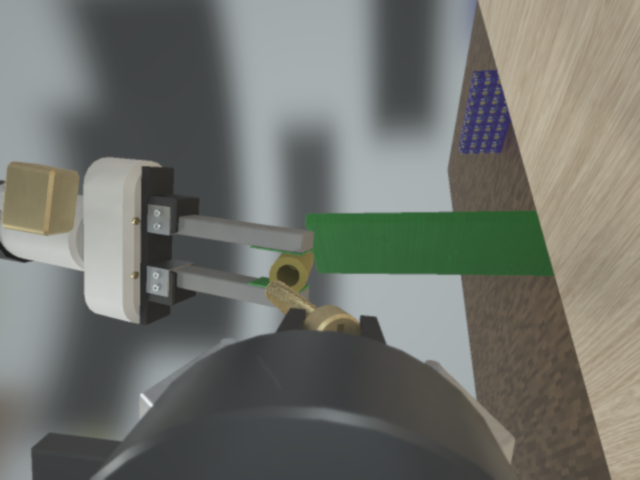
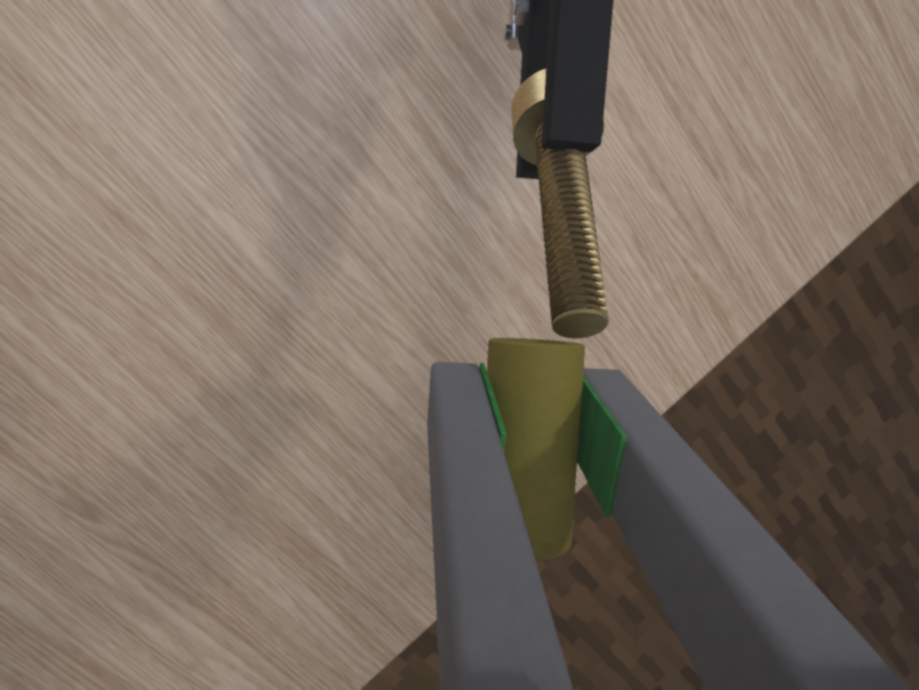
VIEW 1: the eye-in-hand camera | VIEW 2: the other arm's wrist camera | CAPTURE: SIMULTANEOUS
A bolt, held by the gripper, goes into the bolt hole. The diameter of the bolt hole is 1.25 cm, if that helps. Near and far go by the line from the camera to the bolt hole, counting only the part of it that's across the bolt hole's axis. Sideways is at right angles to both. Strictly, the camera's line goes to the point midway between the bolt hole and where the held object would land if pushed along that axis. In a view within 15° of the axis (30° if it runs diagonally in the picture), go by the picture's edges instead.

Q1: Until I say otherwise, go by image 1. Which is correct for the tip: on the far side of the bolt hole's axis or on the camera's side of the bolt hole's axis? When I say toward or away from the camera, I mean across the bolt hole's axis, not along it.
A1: Far side
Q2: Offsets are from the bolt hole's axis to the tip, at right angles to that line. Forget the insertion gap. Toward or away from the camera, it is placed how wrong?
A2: Too far away from the camera
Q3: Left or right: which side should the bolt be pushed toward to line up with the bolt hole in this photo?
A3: right
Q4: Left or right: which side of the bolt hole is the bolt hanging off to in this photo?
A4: left
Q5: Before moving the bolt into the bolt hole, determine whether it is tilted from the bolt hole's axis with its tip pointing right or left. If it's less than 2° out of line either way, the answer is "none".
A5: Left
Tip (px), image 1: (275, 290)
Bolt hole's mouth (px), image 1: (288, 275)
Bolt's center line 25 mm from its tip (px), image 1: (294, 306)
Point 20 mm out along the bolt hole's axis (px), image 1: (282, 286)
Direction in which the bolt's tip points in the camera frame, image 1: [-0.46, -0.19, 0.87]
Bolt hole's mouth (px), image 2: (536, 341)
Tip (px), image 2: (580, 326)
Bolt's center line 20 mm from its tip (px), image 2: (571, 247)
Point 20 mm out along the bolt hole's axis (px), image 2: (542, 247)
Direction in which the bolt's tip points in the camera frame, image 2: [0.00, 0.89, -0.46]
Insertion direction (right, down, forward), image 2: [-0.05, 1.00, 0.07]
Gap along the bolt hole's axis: 3.8 mm
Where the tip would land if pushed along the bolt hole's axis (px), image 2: (578, 344)
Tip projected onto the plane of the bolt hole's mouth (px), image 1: (276, 288)
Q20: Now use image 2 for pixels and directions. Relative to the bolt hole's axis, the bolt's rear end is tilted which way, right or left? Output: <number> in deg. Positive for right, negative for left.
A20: -8
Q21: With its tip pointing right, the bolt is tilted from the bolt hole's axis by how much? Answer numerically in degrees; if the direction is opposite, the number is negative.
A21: 8
